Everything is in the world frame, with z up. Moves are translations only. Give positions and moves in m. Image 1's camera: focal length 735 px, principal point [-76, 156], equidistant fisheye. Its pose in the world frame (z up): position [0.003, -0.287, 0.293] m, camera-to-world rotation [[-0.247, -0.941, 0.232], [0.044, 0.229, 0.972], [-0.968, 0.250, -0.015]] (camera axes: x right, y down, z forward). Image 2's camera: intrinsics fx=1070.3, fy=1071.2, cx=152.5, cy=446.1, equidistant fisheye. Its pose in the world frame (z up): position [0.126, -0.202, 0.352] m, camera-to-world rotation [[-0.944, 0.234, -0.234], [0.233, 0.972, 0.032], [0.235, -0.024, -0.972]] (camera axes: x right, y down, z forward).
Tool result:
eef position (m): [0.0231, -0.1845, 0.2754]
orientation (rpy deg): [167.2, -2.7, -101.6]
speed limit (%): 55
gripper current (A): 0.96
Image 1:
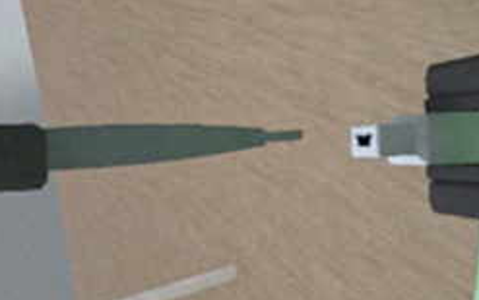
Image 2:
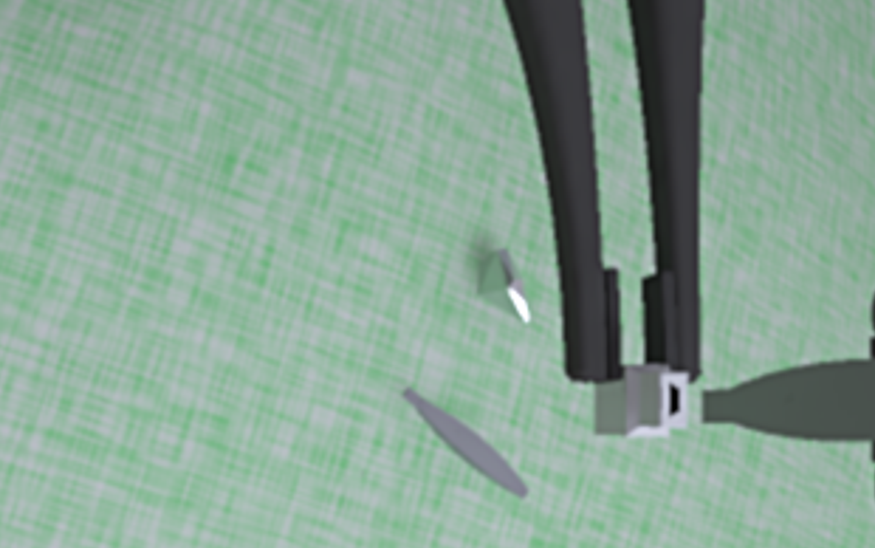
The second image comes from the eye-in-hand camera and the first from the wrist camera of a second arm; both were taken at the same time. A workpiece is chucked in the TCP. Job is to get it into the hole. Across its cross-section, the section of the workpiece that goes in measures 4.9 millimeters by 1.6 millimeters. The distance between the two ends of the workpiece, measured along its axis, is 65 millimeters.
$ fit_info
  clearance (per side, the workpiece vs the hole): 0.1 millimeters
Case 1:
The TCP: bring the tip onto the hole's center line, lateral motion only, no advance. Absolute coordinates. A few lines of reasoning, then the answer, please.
Now at [0.0231, -0.1845, 0.2754]
Move by [-0.0013, -0.0009, 0.0003]
x: 0.0231 - 0.0013 = 0.0218
y: -0.1845 - 0.0009 = -0.1854
z: 0.2754 + 0.0003 = 0.2757
Answer: [0.0218, -0.1854, 0.2757]
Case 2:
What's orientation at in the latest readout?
[167.2, -2.7, -101.6]
